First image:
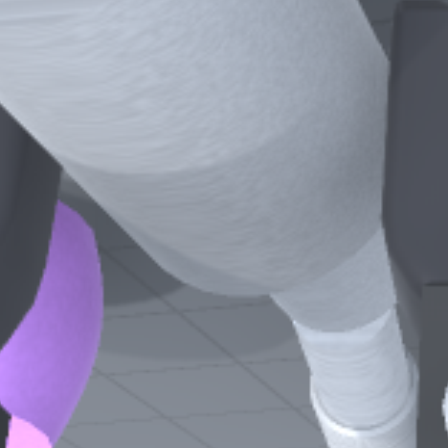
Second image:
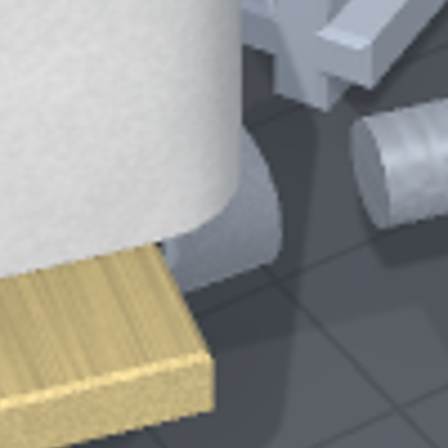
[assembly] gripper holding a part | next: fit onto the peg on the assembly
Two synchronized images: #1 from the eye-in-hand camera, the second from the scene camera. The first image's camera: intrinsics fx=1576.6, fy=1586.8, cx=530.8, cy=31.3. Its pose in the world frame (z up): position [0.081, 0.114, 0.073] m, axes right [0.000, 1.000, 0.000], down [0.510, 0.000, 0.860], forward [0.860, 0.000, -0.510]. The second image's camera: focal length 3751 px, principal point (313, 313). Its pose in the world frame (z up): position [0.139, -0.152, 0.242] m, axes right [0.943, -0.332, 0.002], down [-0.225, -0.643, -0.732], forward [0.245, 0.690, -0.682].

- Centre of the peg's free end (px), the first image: (340, 300)
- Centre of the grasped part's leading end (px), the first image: (343, 259)
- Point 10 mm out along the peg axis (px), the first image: (329, 261)
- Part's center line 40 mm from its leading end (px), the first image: (195, 52)
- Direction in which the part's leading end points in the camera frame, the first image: [0.17, 0.50, 0.85]
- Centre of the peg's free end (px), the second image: (370, 173)
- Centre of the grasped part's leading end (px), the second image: (246, 187)
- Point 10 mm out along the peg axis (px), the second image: (268, 197)
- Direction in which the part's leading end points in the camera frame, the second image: [0.87, -0.32, 0.36]
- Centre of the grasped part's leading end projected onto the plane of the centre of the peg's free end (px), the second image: (365, 160)
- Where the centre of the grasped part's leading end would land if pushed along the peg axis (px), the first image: (354, 304)

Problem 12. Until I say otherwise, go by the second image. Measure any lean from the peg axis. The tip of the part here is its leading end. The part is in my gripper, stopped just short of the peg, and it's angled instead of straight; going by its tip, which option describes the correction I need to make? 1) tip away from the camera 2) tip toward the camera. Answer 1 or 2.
2

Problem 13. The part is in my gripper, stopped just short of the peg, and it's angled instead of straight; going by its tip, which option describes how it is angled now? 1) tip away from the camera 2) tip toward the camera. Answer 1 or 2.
1
